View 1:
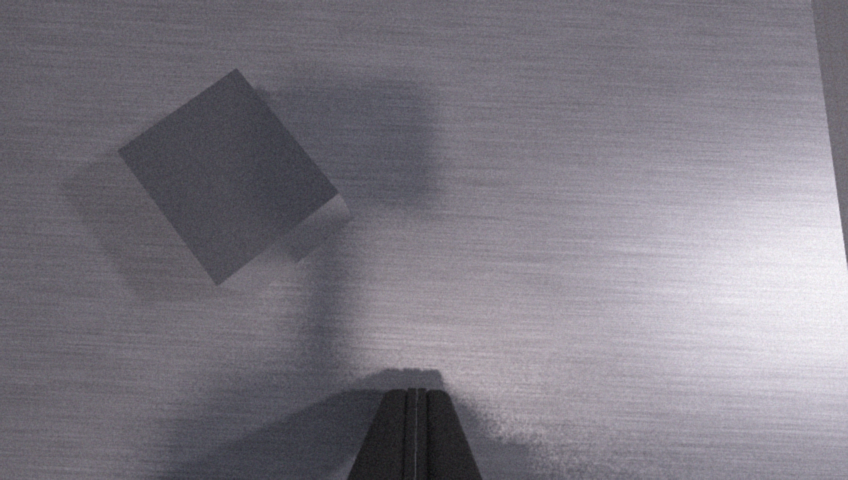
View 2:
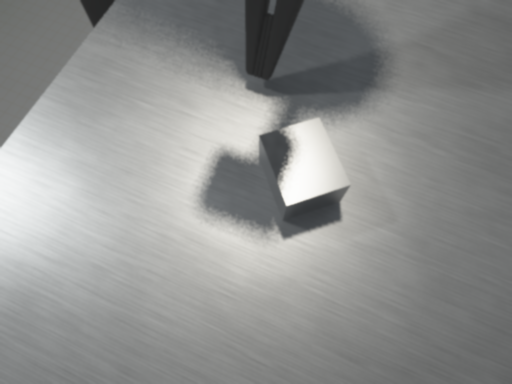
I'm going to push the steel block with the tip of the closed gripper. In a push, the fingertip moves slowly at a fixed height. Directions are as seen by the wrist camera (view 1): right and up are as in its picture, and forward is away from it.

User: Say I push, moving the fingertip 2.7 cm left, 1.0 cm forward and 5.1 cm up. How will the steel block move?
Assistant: It slides, and turns counterclockwise by about 20° (seen from above).
